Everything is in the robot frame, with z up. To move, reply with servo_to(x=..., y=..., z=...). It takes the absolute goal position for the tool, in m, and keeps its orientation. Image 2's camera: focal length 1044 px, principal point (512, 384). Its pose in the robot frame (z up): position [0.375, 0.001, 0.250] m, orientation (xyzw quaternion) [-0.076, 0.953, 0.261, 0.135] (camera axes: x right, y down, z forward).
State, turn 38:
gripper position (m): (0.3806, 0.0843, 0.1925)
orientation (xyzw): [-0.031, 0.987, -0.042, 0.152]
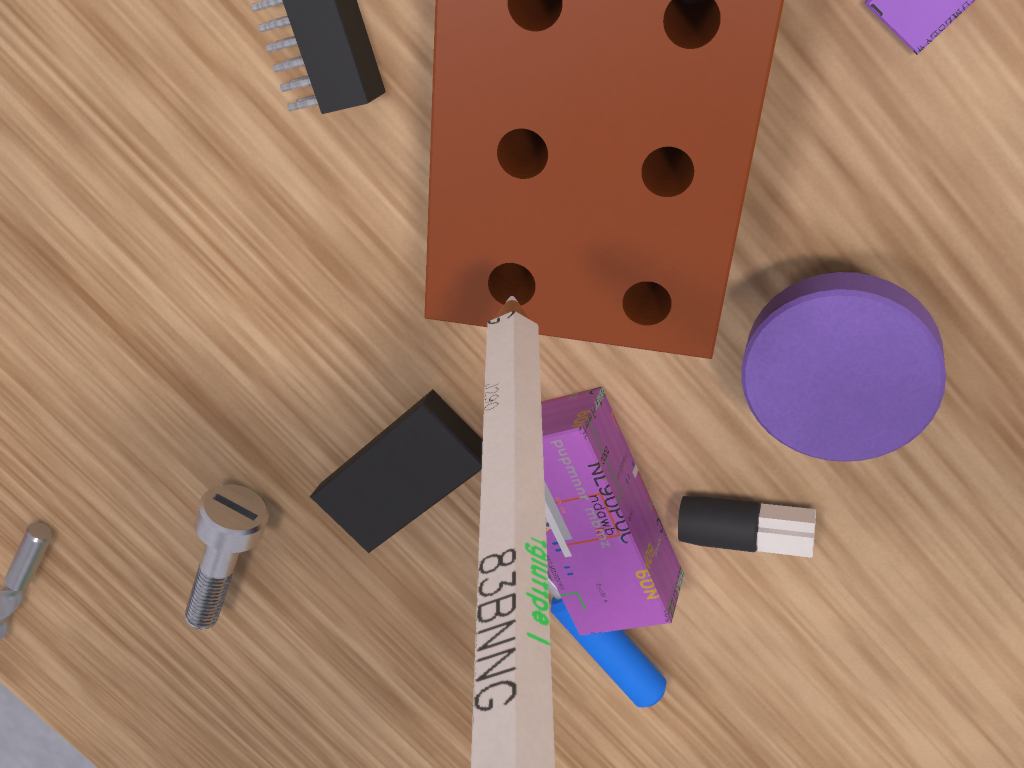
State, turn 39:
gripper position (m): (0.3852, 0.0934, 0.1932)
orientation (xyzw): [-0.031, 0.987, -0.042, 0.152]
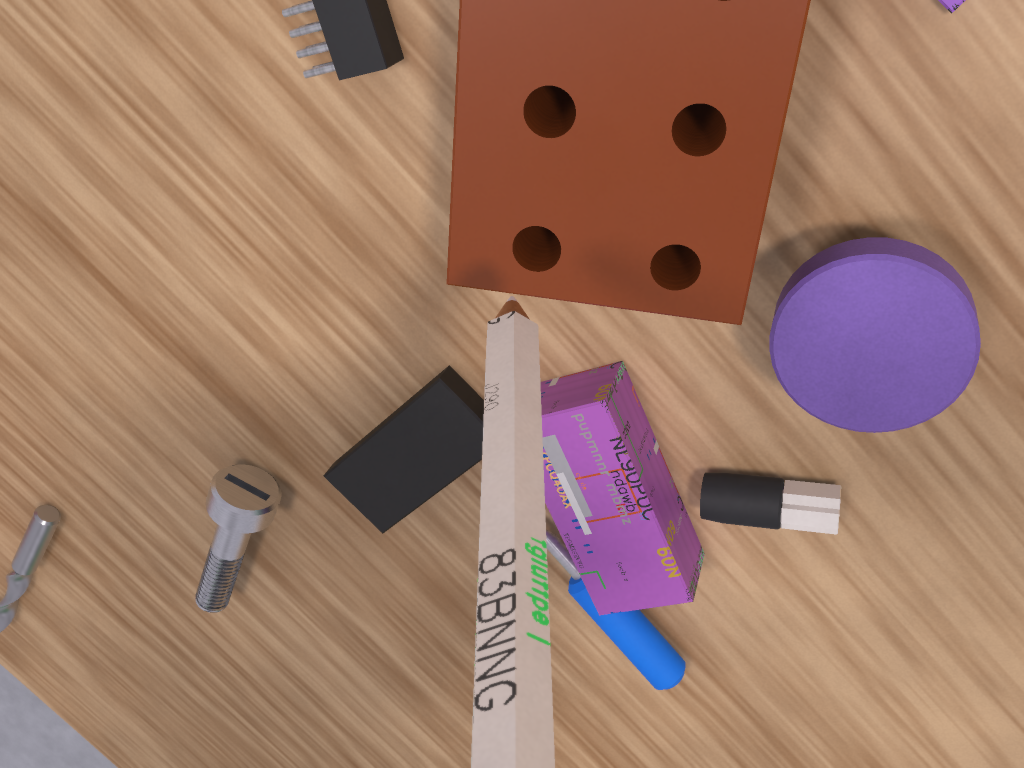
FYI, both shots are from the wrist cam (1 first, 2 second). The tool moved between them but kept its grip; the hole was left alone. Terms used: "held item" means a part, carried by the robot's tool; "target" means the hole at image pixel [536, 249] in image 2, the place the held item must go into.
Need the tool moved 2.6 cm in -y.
servo_to(x=0.3852, y=0.0674, z=0.1932)
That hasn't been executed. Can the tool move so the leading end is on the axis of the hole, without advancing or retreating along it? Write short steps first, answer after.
Now at (0.3852, 0.0934, 0.1932)
Move by (-0.0004, 0.0041, -0.0001)
x: 0.3852 - 0.0004 = 0.3848
y: 0.0934 + 0.0041 = 0.0975
z: 0.1932 - 0.0001 = 0.1931
=> servo_to(x=0.3848, y=0.0975, z=0.1931)
